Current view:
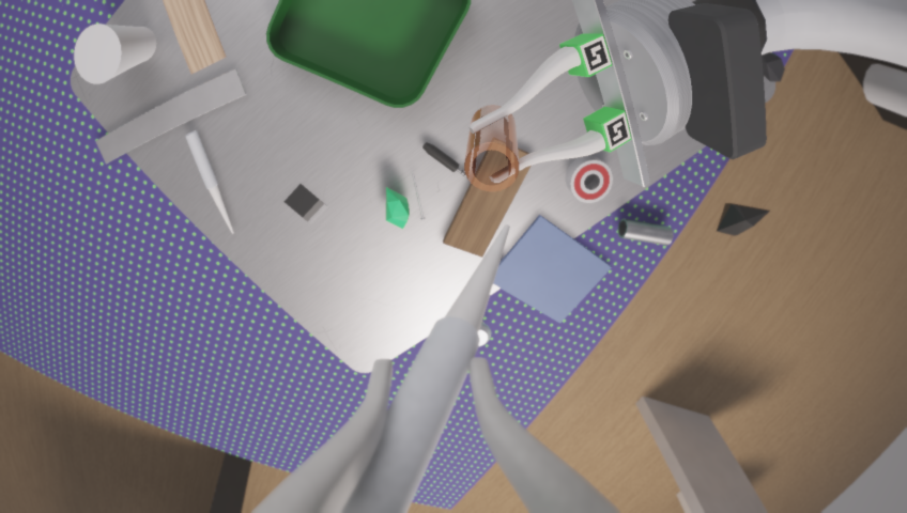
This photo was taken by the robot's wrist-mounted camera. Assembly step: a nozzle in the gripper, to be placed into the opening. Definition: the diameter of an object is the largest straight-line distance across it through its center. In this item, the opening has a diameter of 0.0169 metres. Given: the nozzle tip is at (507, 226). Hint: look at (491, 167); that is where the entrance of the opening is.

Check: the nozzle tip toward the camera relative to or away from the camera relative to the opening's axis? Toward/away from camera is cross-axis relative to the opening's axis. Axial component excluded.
Toward

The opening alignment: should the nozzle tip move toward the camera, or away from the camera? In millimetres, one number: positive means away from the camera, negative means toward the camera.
+8

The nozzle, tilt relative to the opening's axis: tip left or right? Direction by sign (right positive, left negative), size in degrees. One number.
+14

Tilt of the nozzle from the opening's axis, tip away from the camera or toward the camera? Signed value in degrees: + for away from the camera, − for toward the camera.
+1

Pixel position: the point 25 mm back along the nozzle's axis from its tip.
(485, 273)

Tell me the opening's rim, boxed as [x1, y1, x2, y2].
[471, 149, 511, 185]

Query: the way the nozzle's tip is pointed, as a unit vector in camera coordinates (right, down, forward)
[0.32, -0.56, 0.76]

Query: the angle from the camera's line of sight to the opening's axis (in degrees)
25

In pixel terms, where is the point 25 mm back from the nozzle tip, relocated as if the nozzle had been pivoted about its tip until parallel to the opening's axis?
(507, 277)

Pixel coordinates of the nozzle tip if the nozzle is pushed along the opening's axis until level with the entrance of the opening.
(505, 150)
